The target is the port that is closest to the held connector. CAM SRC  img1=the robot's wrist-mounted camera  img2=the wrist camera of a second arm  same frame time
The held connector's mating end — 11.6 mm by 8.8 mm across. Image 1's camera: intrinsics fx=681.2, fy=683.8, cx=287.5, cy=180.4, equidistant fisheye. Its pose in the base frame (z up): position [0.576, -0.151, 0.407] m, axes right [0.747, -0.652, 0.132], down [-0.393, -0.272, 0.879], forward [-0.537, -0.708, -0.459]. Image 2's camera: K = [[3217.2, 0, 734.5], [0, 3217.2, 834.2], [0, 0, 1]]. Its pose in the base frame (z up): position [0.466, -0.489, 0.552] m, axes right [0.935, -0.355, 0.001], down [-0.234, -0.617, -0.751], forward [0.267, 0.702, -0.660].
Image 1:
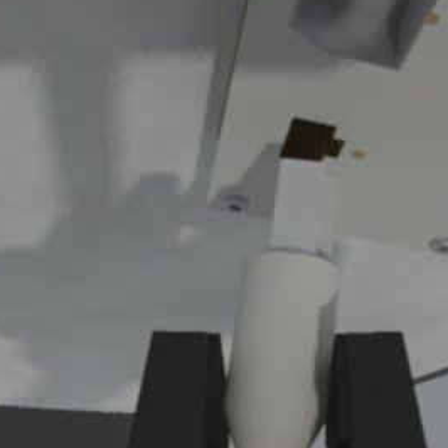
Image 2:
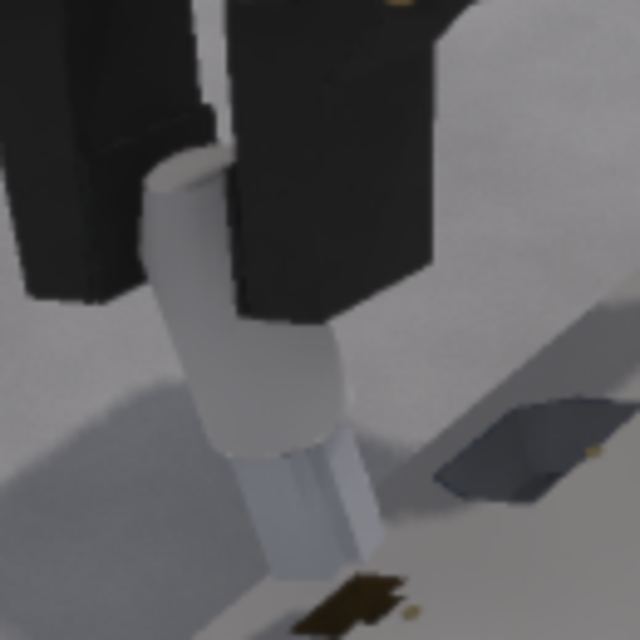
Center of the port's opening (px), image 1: [307, 142]
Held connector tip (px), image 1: [302, 177]
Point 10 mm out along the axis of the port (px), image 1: [300, 196]
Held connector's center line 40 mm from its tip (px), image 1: [271, 437]
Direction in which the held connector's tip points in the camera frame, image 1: [0.11, -0.88, 0.46]
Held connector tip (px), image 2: [329, 551]
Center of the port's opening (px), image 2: [348, 605]
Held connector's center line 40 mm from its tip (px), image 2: [202, 195]
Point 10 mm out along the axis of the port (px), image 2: [320, 520]
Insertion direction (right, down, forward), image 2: [0.22, 0.82, 0.54]
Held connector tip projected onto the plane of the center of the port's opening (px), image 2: [347, 606]
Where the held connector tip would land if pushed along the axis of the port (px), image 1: [307, 142]
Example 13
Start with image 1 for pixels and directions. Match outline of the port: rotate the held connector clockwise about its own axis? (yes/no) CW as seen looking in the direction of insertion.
Yes
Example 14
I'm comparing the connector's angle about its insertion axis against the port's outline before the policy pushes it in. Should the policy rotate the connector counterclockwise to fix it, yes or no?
No.
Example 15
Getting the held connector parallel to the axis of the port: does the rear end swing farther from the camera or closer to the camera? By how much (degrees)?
Closer, 3°
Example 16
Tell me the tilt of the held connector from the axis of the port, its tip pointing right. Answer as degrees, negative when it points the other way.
-1
